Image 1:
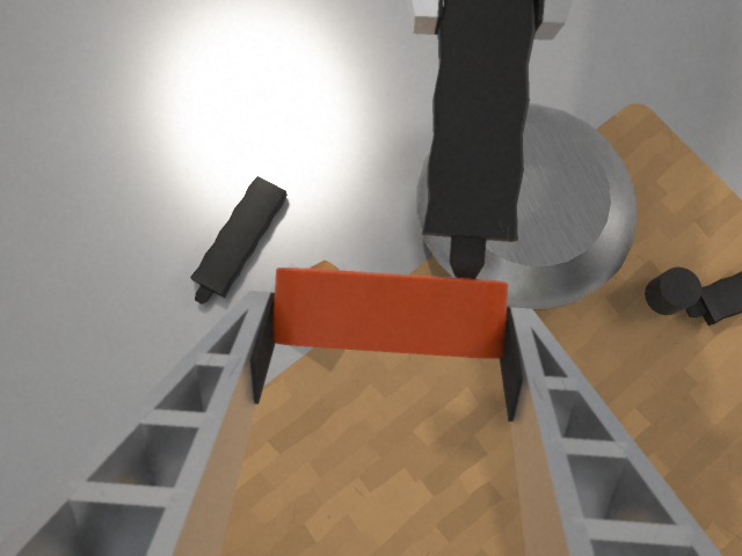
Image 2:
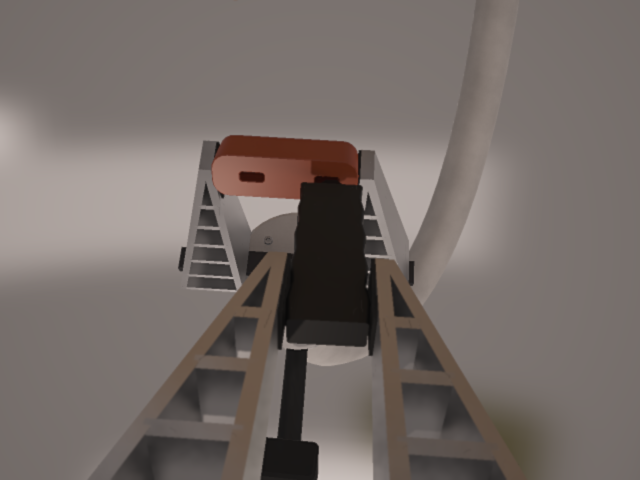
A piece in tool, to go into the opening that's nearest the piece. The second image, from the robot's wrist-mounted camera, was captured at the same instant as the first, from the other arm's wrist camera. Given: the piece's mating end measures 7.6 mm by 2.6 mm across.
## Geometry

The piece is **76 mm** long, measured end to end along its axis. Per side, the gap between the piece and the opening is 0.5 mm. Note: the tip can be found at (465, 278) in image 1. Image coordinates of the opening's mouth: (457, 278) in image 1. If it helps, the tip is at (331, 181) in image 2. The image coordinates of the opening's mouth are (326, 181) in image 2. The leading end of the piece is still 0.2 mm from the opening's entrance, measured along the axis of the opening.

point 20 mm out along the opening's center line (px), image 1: (463, 187)
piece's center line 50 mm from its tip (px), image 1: (484, 51)
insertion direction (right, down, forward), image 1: [-0.06, 1.00, 0.04]
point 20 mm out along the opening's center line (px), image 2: (324, 212)
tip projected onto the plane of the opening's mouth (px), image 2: (331, 181)
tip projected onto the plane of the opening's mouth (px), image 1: (465, 279)
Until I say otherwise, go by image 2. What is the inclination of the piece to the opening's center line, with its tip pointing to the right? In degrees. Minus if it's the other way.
-1
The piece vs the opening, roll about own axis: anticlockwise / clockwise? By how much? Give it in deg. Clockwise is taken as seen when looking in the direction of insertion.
0°
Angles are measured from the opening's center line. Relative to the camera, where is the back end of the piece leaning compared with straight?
Toward the camera
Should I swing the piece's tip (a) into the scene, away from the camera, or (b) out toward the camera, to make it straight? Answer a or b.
b
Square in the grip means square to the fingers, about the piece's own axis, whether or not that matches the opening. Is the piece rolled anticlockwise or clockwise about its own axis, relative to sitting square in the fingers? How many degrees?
0°
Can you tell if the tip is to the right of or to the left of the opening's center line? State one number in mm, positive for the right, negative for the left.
1.7
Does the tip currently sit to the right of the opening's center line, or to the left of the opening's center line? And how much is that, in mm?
right, 1.7 mm
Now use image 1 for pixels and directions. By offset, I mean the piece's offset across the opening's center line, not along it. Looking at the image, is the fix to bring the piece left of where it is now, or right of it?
The fix is to bring it left.
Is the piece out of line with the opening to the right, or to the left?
right
